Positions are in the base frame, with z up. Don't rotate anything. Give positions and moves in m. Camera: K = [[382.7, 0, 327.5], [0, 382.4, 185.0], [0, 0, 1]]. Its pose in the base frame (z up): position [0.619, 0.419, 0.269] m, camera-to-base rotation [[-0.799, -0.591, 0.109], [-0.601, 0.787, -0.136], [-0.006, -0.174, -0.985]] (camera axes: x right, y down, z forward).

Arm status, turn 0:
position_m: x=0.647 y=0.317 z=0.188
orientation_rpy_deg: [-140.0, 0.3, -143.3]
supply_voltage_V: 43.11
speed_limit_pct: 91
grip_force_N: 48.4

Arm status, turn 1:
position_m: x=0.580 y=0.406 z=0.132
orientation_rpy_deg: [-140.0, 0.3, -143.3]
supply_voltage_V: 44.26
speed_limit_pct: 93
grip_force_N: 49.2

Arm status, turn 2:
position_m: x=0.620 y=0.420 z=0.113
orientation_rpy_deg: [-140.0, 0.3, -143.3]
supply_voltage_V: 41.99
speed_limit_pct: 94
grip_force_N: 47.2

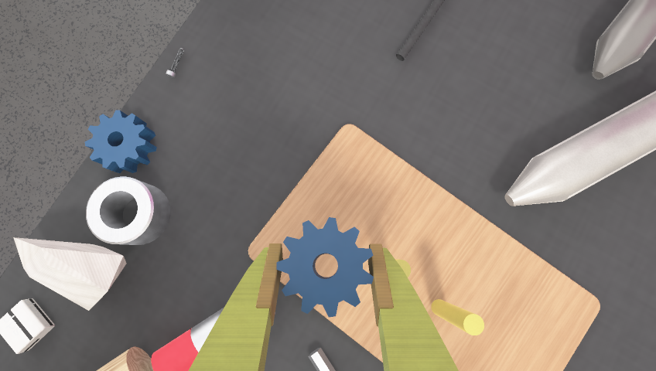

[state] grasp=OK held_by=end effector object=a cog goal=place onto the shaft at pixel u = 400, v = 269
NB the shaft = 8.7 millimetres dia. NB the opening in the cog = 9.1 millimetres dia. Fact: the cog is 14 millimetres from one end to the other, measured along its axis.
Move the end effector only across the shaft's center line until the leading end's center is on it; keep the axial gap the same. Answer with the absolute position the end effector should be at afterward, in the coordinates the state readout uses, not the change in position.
x=0.593 y=0.403 z=0.113
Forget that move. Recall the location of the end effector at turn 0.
x=0.647 y=0.317 z=0.188
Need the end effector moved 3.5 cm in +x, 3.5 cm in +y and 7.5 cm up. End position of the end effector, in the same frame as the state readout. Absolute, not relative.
x=0.655 y=0.455 z=0.188
